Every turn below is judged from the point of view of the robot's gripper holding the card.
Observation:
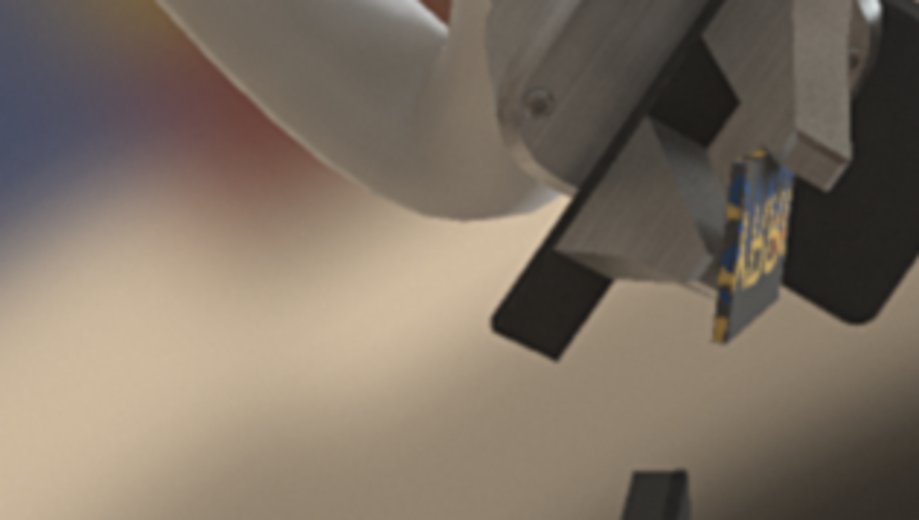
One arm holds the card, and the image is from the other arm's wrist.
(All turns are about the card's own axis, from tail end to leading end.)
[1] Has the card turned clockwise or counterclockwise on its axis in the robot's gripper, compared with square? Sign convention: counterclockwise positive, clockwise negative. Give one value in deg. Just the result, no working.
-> -29
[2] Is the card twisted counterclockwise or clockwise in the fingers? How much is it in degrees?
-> 29° clockwise
